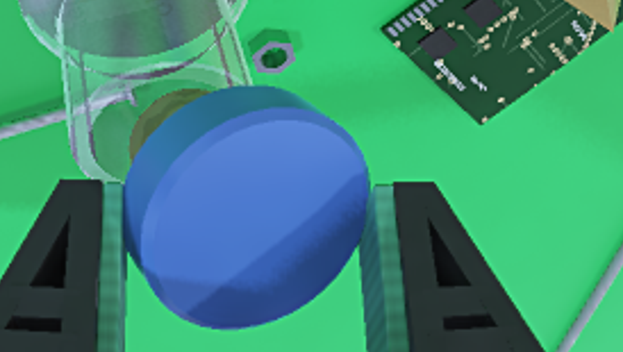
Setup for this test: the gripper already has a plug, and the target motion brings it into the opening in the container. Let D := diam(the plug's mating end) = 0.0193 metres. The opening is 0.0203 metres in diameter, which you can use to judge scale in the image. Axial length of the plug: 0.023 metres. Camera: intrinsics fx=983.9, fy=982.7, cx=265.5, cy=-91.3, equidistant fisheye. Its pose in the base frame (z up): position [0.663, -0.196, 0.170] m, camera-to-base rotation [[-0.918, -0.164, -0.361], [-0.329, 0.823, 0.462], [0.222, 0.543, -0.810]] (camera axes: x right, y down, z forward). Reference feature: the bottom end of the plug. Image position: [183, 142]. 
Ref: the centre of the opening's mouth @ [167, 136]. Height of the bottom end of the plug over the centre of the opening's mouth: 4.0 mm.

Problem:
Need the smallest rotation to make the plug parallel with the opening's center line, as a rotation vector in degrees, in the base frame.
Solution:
[-23, 7, 0]

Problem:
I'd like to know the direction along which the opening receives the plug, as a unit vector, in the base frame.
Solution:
[0.00, 0.00, -1.00]

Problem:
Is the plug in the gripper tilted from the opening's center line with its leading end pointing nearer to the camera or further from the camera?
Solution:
Further

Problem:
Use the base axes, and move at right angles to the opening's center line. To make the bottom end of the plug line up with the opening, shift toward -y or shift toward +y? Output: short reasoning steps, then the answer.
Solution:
Move to the right ≈ -1.9 mm, along [-0.91, -0.41, 0.00]
Move further from the camera ≈ 2.6 mm, along [-0.41, 0.91, 0.00]
y: -1.9 × -0.41 + 2.6 × 0.91 = 3.1 mm
So: +y

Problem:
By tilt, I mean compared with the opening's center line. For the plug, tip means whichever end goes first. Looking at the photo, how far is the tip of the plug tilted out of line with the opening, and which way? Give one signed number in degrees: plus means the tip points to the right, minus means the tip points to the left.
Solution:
-15°

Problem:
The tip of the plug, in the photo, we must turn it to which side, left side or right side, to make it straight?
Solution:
right

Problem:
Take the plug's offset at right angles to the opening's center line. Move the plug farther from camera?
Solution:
Yes

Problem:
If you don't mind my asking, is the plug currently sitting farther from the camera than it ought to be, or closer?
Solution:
closer

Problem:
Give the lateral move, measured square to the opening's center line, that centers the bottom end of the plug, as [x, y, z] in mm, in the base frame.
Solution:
[0.7, 3.2, 0.0]

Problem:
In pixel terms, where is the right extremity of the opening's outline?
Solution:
[243, 120]

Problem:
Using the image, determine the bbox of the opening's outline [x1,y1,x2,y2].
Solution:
[90, 79, 243, 187]

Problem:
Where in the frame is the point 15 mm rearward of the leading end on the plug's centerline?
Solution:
[232, 194]

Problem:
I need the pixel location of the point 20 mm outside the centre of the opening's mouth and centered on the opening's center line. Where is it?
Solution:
[193, 257]

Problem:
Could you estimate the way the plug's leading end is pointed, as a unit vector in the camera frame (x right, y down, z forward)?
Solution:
[-0.43, -0.19, 0.88]

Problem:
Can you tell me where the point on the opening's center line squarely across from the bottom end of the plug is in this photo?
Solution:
[171, 158]

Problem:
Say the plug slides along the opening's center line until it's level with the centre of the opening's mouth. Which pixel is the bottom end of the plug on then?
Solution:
[178, 119]

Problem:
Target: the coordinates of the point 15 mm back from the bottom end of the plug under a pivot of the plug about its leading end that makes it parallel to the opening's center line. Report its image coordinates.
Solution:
[205, 235]
